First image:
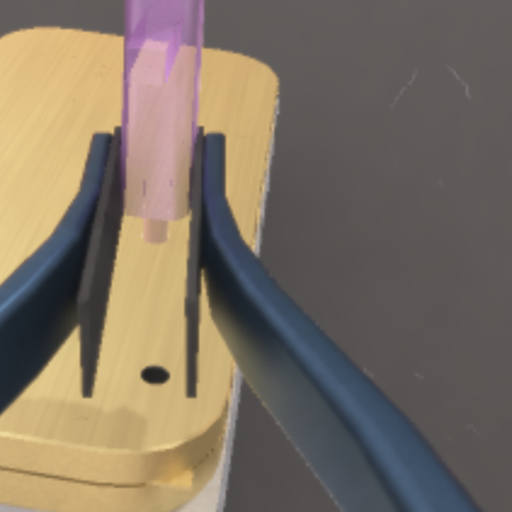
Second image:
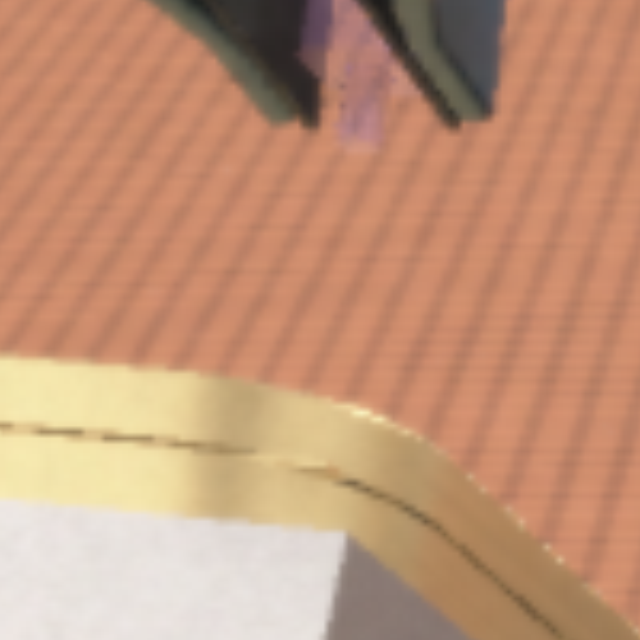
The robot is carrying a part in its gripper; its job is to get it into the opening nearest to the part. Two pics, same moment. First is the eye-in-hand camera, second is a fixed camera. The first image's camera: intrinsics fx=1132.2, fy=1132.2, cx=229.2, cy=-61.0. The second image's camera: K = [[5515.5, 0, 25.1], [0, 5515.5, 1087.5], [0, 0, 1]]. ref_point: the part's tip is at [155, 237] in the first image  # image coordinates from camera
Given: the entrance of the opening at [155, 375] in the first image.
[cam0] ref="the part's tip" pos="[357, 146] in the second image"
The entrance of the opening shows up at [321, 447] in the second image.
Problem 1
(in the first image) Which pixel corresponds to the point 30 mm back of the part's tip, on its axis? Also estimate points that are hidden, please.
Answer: [163, 45]

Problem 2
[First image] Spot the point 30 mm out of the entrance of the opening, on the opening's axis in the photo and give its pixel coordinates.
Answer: [173, 200]

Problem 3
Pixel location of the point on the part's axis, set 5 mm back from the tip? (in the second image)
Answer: [367, 86]

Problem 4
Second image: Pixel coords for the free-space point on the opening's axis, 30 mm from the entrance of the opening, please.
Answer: [400, 87]

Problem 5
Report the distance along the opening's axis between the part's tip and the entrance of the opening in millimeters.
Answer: 24.4 mm

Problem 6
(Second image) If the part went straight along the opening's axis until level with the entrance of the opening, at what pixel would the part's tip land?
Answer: [291, 439]

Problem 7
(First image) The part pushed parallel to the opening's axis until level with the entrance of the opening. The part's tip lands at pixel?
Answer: [141, 379]

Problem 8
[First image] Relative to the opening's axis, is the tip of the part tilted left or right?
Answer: right

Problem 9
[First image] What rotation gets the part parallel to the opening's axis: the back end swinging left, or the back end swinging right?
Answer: right
